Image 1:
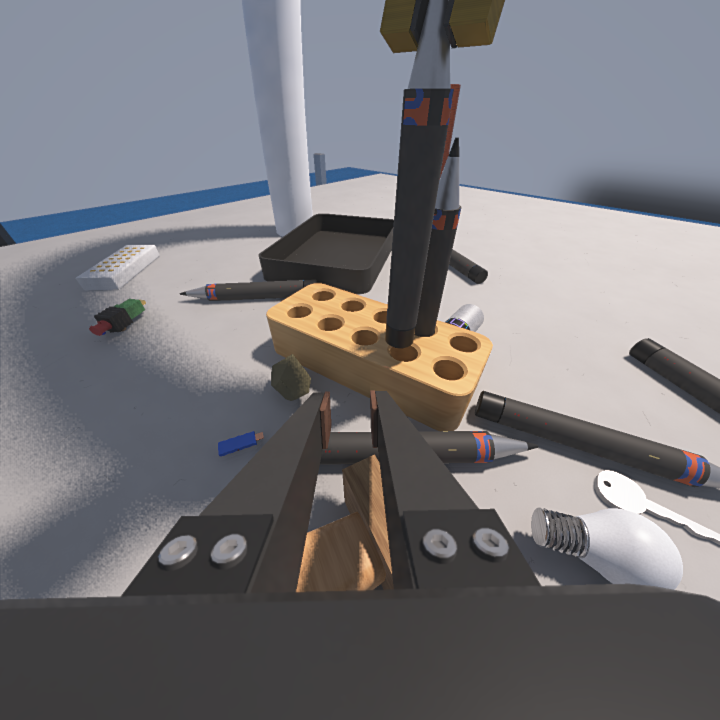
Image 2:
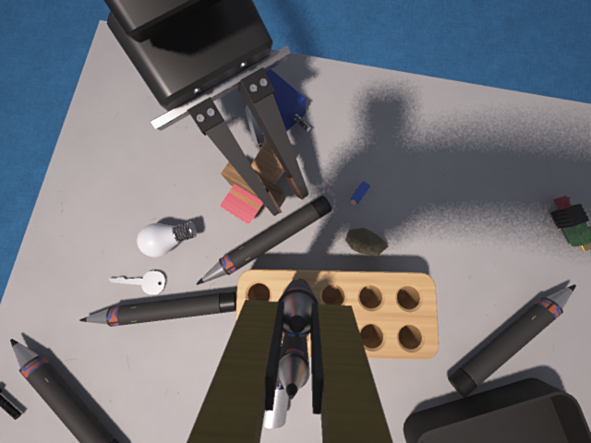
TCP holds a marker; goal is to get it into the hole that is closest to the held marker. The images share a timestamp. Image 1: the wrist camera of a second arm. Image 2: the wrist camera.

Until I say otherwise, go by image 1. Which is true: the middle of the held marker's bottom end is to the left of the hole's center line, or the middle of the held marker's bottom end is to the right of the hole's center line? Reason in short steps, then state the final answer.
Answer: Leading end at (399, 340), hole at (404, 350)
Gap along the axis ≈ 11.5 mm
Pushed straight in, it lands at (397, 353)
Its miss has a component of 6.1 px left
Scale that way ≈ 1.47 px/mm
Offset = 6.1 / 1.47 = 4.1 mm
Answer: Left
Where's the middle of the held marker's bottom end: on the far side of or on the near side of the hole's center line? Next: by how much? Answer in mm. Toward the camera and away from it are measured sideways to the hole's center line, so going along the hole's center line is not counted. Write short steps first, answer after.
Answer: Leading end at (399, 340), hole at (404, 350)
Gap along the axis ≈ 11.5 mm
Pushed straight in, it lands at (397, 353)
Its miss has a component of 4.1 px to the near side
Scale that way ≈ 0.93 px/mm
Offset = 4.1 / 0.93 = 4.4 mm
Answer: 4.4 mm to the near side
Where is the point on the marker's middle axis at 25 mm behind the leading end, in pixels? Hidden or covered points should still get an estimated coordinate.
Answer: (403, 307)
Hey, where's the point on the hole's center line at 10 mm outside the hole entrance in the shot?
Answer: (405, 338)
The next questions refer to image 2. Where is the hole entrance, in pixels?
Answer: (296, 295)
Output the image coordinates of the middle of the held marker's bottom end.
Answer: (298, 289)
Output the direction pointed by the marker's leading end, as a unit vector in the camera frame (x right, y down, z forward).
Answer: [0.01, 0.16, 0.99]
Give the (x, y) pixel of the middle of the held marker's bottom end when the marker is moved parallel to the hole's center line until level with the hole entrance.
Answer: (298, 288)
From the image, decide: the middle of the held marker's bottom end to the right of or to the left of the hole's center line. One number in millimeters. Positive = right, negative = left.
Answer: +2.3
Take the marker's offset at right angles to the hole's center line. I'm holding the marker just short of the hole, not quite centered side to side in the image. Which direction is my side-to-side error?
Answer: Rightward.
